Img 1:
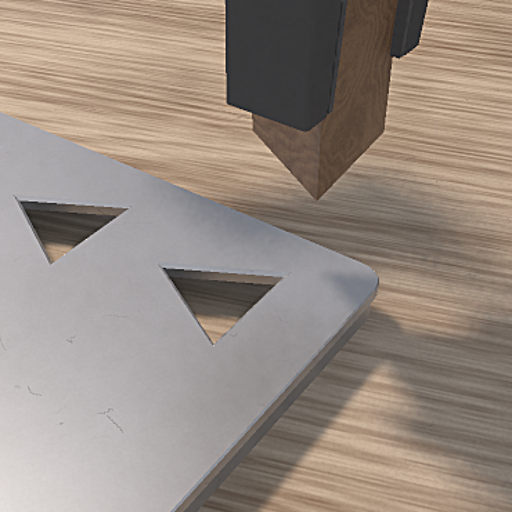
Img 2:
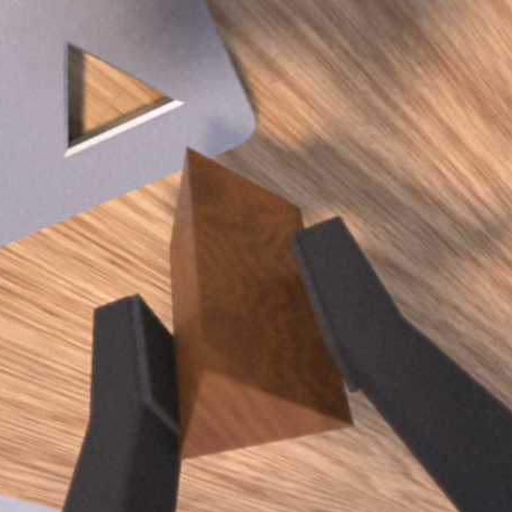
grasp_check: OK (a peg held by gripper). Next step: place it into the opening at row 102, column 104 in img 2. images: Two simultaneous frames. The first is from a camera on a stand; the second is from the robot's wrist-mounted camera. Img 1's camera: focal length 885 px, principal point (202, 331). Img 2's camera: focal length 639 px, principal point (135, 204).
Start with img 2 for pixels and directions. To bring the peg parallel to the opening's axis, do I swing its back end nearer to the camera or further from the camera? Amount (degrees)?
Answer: nearer, 1°
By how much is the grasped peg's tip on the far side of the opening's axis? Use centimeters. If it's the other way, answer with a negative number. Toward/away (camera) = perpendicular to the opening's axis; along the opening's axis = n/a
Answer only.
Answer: 0.65
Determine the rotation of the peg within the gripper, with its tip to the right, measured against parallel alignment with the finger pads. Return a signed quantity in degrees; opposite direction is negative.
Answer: 6
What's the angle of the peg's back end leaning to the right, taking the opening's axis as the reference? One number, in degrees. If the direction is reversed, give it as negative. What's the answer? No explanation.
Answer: -6
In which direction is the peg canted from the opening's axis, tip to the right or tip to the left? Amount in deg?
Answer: right, 6°
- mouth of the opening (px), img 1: (220, 291)
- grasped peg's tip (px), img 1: (317, 153)
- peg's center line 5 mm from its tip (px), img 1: (318, 133)
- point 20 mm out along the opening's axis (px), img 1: (223, 221)
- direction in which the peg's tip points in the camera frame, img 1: [0.05, 0.69, 0.72]
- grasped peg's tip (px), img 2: (218, 203)
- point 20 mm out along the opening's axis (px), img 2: (110, 156)
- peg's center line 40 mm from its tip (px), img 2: (240, 381)
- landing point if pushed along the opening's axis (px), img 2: (192, 108)
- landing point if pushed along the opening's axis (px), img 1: (302, 273)
